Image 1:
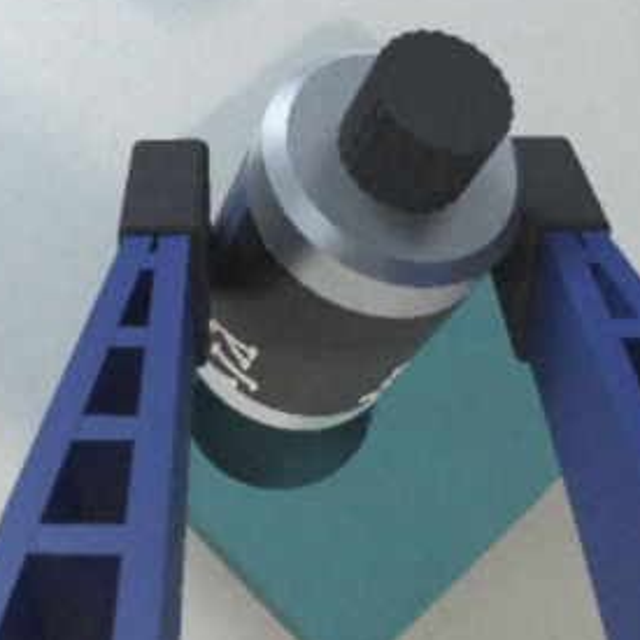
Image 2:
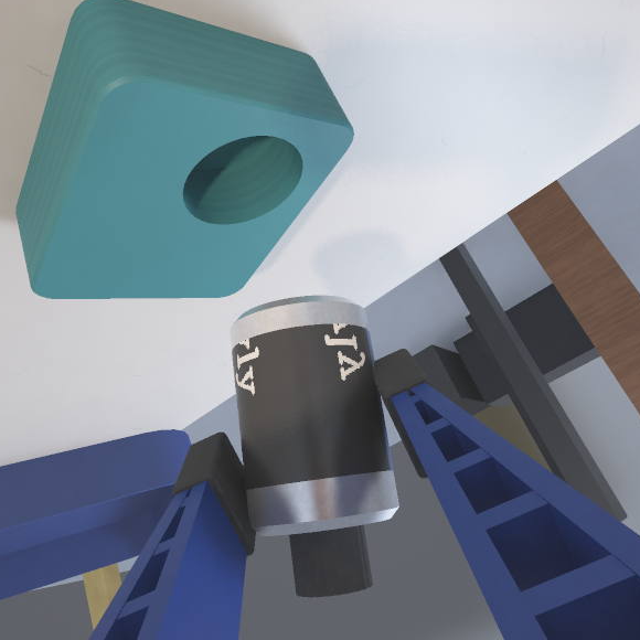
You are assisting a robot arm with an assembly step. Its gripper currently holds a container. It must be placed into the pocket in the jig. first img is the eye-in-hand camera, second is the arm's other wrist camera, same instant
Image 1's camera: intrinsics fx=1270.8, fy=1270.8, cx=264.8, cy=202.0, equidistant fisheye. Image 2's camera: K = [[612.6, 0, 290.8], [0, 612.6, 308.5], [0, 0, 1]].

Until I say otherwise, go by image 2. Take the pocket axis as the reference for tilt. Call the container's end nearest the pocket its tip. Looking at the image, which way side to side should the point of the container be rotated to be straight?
Left
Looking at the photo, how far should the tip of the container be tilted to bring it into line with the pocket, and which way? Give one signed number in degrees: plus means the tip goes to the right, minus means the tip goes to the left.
-15°
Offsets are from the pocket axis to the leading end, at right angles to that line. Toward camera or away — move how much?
2.0 mm away from the camera.
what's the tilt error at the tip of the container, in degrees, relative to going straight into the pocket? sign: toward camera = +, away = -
+8°
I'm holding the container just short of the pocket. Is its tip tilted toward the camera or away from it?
Toward the camera.
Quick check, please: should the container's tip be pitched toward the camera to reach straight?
No
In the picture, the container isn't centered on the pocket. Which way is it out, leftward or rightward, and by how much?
Leftward, 0.7 mm
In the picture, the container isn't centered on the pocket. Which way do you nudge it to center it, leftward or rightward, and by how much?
Rightward, 0.7 mm
